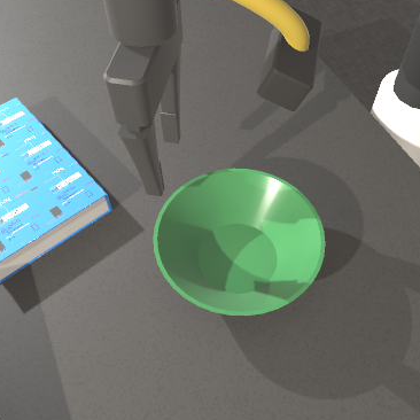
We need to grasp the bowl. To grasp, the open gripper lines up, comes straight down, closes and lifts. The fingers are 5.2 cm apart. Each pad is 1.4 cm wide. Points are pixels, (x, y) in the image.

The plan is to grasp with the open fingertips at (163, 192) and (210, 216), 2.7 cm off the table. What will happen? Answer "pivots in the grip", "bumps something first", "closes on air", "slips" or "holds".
pivots in the grip
